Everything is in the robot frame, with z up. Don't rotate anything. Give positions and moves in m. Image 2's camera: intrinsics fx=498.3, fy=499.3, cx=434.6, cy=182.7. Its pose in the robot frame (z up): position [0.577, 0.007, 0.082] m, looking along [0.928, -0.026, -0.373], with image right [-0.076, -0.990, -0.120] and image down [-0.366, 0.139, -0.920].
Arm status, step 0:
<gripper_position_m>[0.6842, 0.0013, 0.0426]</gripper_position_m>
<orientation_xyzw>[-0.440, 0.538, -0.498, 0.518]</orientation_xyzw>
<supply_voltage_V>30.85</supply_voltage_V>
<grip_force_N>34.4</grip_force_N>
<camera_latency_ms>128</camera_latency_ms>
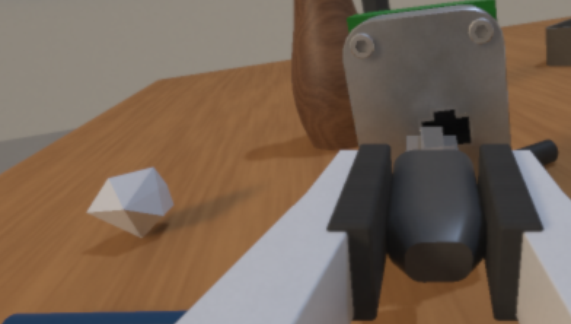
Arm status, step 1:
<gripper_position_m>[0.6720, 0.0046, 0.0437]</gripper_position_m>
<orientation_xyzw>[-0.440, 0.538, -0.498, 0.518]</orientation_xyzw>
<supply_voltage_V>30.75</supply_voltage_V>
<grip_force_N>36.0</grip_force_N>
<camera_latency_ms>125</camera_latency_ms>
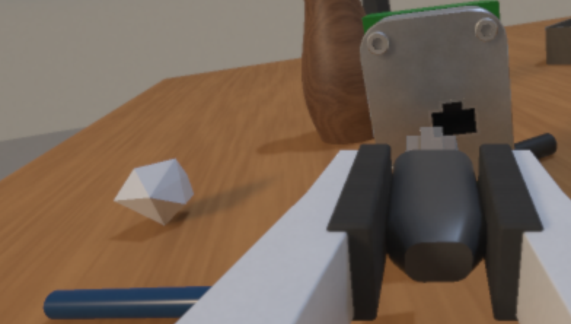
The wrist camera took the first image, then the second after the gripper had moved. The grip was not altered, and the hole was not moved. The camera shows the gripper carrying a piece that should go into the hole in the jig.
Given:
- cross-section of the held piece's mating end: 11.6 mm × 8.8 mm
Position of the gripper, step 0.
[0.6842, 0.0013, 0.0426]
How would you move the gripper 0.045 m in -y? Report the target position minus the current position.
[0.0000, -0.0450, 0.0000]
